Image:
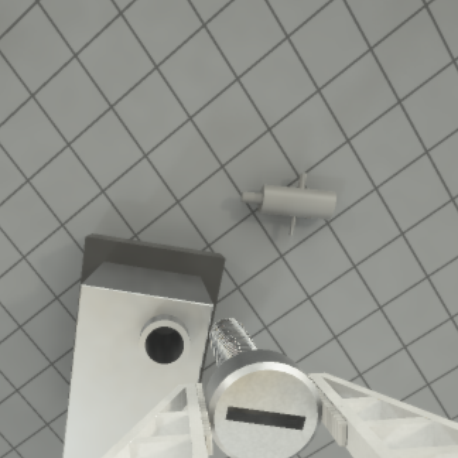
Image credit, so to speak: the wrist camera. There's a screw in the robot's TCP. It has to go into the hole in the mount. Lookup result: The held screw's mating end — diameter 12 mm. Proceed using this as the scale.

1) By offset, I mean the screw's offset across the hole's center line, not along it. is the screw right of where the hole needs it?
yes
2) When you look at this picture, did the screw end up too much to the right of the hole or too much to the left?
right
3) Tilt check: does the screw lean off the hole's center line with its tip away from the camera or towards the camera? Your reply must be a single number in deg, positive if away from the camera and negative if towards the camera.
0.2
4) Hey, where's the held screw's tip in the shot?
(227, 335)
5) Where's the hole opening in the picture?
(164, 345)
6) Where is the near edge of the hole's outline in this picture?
(160, 327)
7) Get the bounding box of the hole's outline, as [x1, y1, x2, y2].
[145, 326, 183, 364]
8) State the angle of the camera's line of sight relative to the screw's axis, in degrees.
16.1 degrees
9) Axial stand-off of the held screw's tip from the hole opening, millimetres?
1.3 mm
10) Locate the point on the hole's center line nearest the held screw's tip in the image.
(164, 346)
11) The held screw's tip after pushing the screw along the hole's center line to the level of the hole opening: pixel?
(226, 334)
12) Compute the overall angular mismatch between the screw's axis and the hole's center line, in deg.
0.2 degrees
